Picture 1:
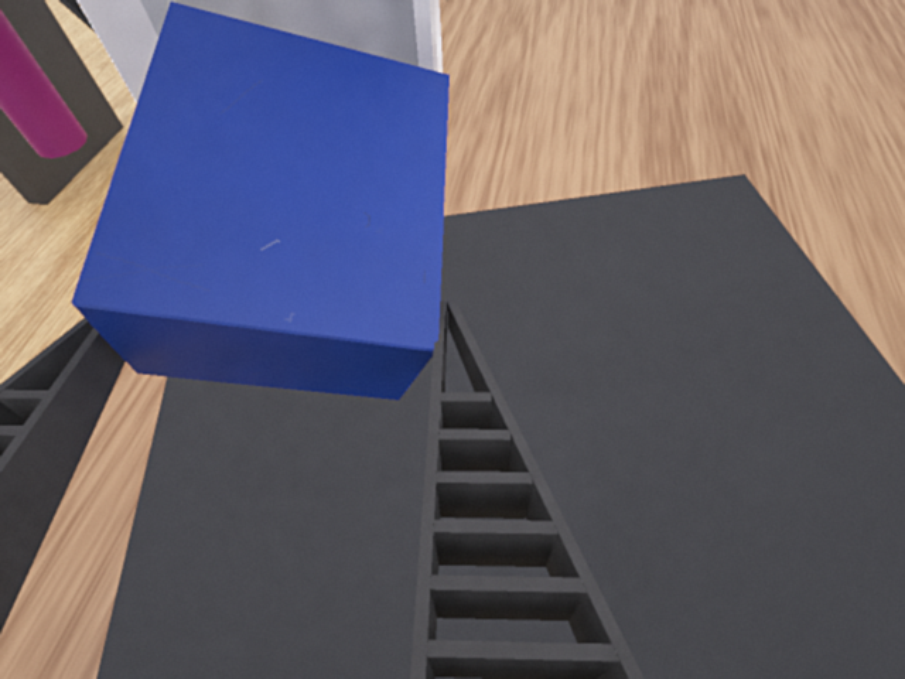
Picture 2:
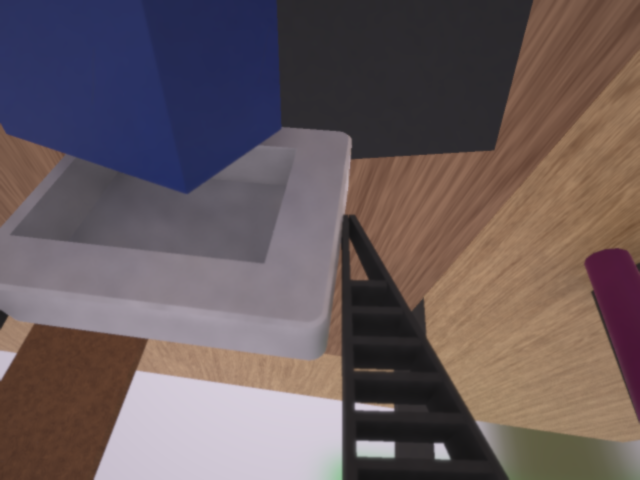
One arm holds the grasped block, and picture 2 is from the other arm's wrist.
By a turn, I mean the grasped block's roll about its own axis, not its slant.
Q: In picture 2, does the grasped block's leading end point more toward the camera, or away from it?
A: away
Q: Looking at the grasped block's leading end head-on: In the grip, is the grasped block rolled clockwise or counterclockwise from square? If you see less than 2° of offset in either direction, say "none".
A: counterclockwise
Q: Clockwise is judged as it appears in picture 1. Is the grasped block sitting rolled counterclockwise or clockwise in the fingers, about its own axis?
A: clockwise
